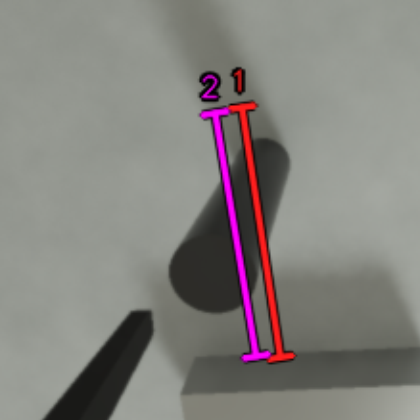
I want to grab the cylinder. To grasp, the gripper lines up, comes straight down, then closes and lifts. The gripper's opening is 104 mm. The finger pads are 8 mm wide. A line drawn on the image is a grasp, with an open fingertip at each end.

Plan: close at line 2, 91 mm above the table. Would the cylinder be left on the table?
No.
